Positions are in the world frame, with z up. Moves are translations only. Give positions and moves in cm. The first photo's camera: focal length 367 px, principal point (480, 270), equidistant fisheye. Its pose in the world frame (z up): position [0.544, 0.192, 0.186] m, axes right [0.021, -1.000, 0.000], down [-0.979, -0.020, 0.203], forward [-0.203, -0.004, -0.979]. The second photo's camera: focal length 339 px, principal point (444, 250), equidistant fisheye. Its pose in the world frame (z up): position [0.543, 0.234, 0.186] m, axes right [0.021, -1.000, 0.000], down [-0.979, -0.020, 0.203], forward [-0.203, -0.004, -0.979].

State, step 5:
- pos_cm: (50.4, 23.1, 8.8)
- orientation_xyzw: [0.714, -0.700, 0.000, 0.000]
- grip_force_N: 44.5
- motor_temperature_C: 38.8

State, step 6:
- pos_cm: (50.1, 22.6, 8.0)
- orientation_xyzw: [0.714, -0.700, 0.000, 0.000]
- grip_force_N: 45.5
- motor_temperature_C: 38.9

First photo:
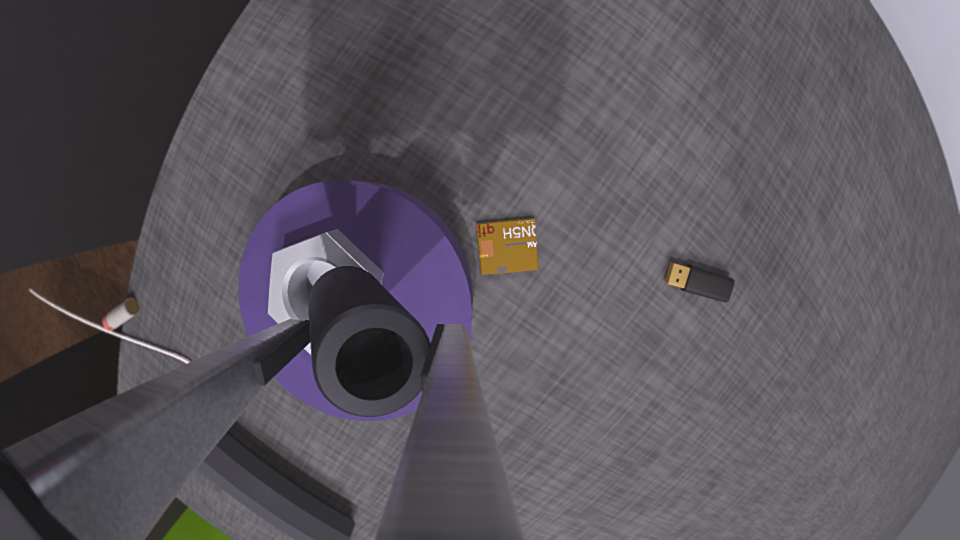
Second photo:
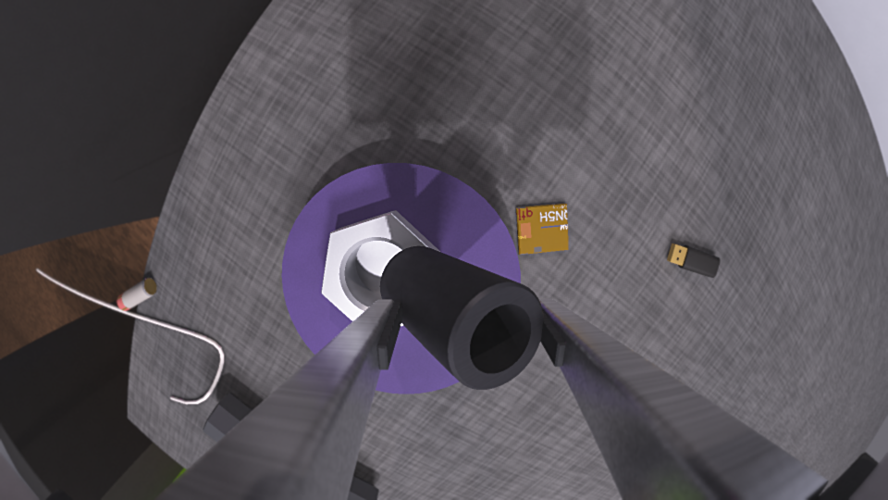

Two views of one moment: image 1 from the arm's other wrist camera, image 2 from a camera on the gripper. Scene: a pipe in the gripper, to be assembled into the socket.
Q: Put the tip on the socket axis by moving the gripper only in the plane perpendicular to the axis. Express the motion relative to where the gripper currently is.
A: (-0.1, 1.8, 0.0)

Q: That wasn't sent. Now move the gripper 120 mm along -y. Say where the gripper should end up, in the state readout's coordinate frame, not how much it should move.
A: (50.1, 10.6, 8.0)

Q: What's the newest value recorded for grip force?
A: 45.5 N
